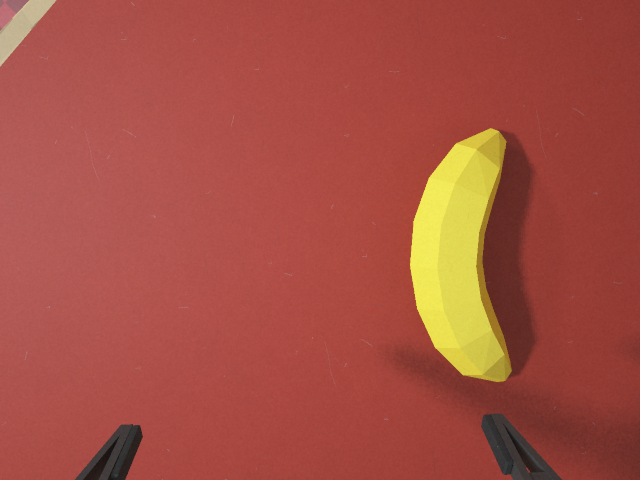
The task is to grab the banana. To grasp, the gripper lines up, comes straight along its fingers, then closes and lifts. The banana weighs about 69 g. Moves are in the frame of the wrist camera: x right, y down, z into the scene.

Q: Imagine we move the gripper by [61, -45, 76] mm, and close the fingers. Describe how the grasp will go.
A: It's held firmly, and lifts cleanly.
